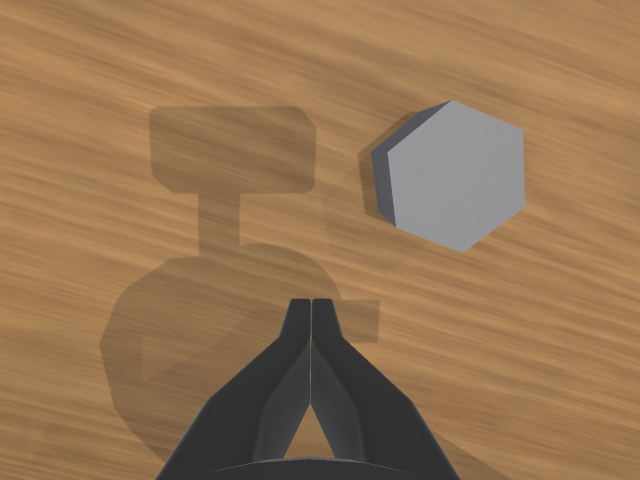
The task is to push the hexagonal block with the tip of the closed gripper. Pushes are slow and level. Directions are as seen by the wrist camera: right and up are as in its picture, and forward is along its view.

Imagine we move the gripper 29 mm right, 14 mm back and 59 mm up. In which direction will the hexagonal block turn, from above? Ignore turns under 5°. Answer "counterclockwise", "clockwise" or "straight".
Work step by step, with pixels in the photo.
The push goes from [311, 330] to [406, 143].
In the photo, it goes mostly up.
The center of mass is at [439, 176]. Projected to the push's height, it's at [452, 179].
The push's line passes left of the center of mass.
Pushing up, left of the center of mass, turns it clockwise.
Answer: clockwise
